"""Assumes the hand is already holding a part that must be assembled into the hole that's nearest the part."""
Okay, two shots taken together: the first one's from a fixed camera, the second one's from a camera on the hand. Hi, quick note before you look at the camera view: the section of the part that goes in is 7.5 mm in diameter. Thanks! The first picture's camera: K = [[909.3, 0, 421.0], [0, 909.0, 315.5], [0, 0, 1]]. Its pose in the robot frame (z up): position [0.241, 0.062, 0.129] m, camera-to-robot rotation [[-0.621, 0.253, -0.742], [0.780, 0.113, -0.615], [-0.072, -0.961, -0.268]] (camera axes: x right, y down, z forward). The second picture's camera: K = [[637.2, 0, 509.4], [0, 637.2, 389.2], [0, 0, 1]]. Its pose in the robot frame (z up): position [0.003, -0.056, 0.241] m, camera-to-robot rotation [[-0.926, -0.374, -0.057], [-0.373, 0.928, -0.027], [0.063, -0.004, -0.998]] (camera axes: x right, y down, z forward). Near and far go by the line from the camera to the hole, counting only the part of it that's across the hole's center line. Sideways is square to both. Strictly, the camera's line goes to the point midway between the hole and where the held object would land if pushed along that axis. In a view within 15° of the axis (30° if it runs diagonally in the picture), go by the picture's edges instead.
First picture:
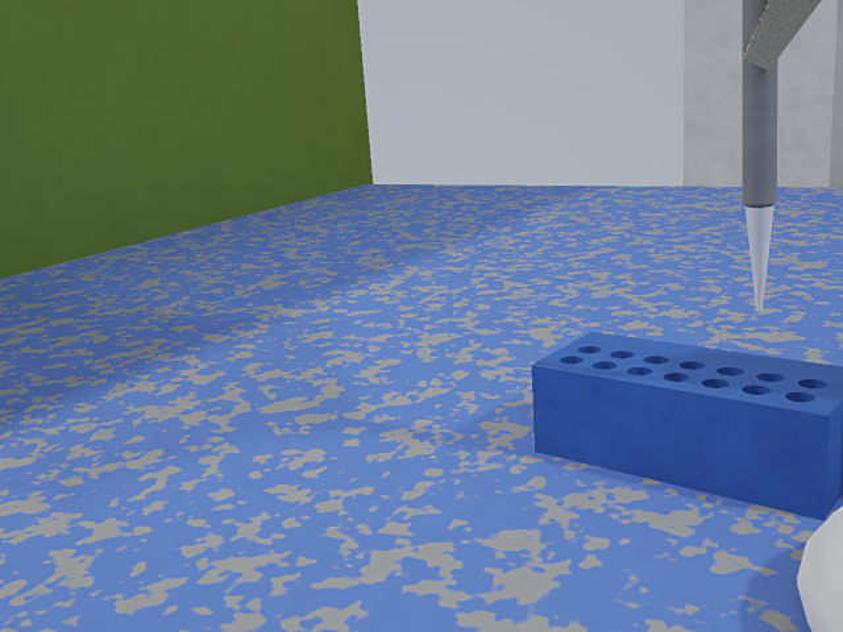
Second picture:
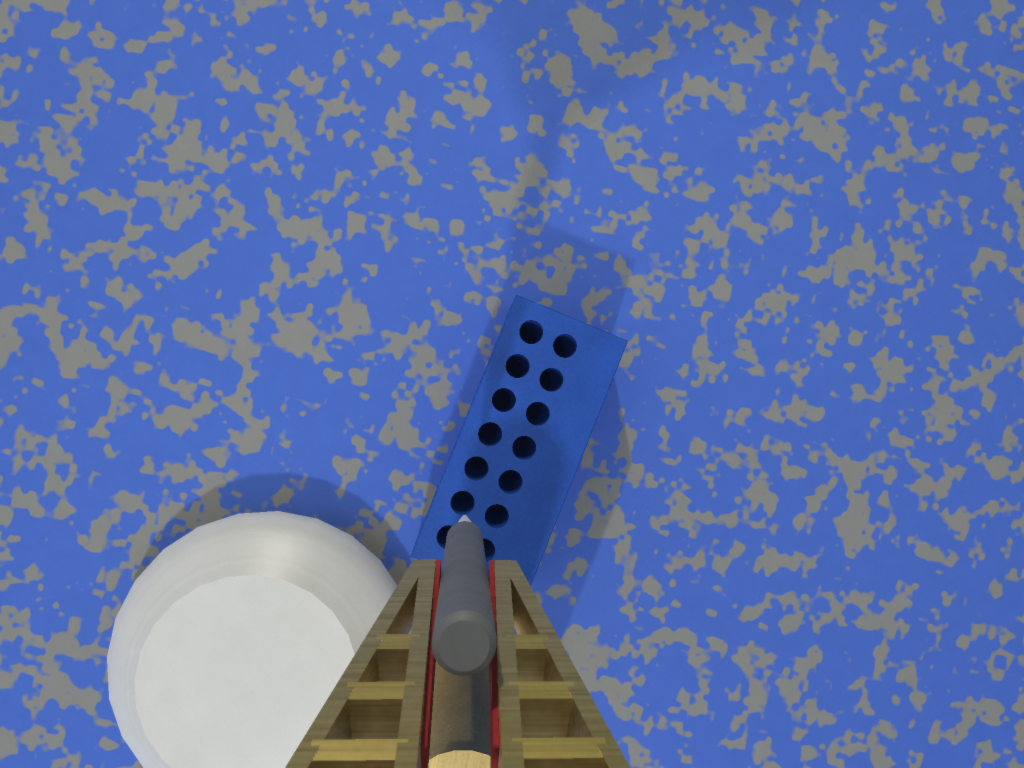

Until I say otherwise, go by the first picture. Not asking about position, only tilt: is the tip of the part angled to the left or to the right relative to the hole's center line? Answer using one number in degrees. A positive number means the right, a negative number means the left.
1.4

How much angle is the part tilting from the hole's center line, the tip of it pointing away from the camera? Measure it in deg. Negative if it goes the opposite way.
-0.3

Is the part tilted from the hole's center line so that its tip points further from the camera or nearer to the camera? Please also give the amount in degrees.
0.3° nearer

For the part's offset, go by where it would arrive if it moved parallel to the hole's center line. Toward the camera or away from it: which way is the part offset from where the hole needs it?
Away

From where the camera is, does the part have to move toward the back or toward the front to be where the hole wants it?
front
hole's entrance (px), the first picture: (756, 390)
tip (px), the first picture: (759, 311)
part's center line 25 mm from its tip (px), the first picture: (759, 223)
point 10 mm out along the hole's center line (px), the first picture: (757, 357)
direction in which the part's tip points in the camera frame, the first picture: [0.09, 0.96, 0.25]
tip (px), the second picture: (464, 517)
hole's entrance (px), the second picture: (462, 502)
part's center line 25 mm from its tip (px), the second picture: (464, 534)
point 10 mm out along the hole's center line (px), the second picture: (462, 508)
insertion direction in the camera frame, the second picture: [-0.06, 0.00, 1.00]
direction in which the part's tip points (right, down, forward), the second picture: [-0.07, 0.03, 1.00]
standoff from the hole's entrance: 23.4 mm
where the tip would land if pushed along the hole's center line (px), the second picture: (465, 503)
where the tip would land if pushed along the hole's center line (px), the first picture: (757, 389)
